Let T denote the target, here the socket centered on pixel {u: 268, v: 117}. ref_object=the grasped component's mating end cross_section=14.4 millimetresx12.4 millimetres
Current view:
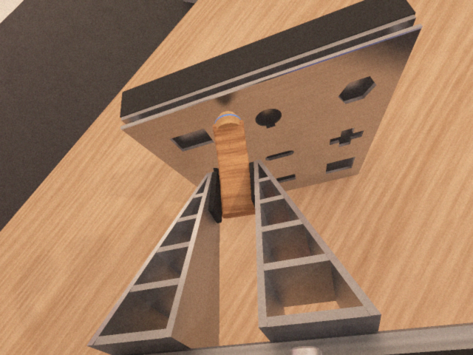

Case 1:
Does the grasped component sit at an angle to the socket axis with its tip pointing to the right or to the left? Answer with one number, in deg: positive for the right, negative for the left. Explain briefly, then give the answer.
Tip at [227, 116]
30 mm back along its center line: [235, 172]
If it were straight, that would be at [235, 172]
The difference has a component of 0.2 px to the left
At about 2.36 px/mm, that's 0.2 / 2.36 = 0.1 mm
Its rear end leans asin(0.1 / 30) = 0° that way
=> 0
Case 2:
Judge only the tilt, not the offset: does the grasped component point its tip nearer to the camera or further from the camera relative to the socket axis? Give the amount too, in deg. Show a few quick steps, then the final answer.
Tip at [227, 116]
30 mm back along its center line: [235, 172]
If it were straight, that would be at [235, 172]
The difference has a component of 0.3 px nearer to the camera
At about 1.07 px/mm, that's 0.3 / 1.07 = 0.3 mm
Its rear end leans asin(0.3 / 30) = 1° that way, so its tip points further from the camera
=> 1° further
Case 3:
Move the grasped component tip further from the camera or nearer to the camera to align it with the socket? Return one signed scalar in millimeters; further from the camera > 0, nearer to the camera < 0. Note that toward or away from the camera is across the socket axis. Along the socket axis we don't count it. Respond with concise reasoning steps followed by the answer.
Tip at [227, 116], socket at [268, 117]
Gap along the axis ≈ 5.6 mm
Pushed straight in, it lands at [225, 107]
Its miss has a component of 19.1 px nearer to the camera
Scale that way ≈ 1.29 px/mm
Offset = 19.1 / 1.29 = 14.8 mm
=> 14.8
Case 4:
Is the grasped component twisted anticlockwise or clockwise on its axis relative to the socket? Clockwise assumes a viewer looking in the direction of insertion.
Clockwise
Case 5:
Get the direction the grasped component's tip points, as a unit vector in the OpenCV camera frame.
[-0.13, -0.89, 0.43]
